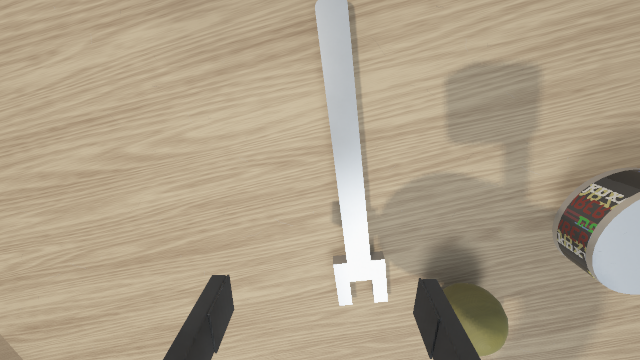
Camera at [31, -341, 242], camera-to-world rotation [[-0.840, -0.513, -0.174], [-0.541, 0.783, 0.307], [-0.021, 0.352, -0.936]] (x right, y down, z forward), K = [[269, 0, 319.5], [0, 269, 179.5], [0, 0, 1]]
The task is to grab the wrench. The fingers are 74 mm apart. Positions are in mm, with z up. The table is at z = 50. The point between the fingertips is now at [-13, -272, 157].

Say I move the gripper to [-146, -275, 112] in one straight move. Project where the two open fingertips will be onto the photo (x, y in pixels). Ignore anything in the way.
[442, 329] and [558, 331]

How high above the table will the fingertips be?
62 mm

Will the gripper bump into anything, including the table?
No.

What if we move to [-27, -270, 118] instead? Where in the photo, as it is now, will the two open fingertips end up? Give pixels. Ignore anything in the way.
[275, 254] and [410, 256]

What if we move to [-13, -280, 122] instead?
[260, 232] and [403, 235]

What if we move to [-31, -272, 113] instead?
[285, 249] and [416, 251]

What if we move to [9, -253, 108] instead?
[211, 235] and [338, 237]

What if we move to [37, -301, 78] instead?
[221, 130] and [342, 131]

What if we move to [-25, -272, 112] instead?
[277, 243] and [407, 245]

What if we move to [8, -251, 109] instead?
[211, 239] and [338, 241]

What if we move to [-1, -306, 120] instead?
[265, 179] and [418, 181]
